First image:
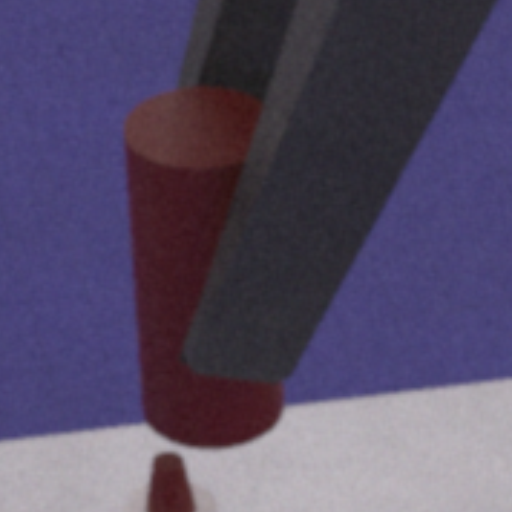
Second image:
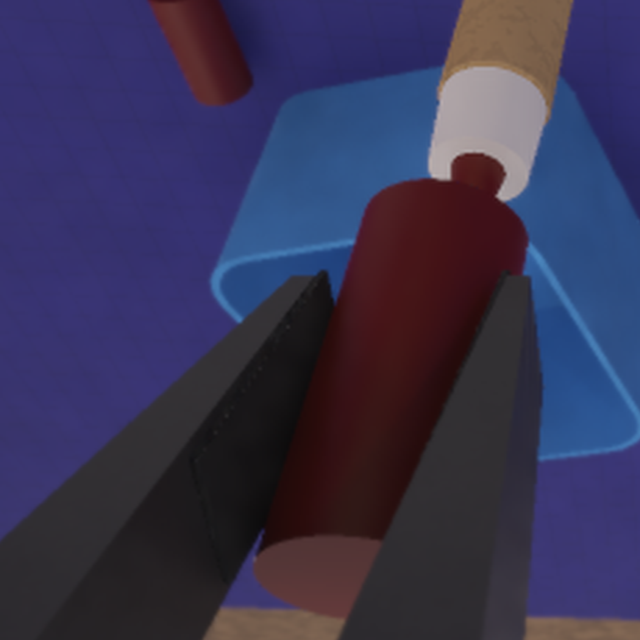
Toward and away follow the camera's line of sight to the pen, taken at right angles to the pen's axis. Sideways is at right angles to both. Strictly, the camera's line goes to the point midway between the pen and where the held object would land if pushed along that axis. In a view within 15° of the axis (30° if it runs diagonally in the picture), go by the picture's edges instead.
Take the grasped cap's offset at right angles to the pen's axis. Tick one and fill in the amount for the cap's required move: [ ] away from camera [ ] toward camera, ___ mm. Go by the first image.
Toward camera, 1.2 mm

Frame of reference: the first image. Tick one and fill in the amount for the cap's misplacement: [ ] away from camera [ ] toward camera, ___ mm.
Away from camera, 1.2 mm

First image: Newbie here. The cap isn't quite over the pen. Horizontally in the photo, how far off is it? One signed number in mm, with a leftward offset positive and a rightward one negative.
-6.5 mm
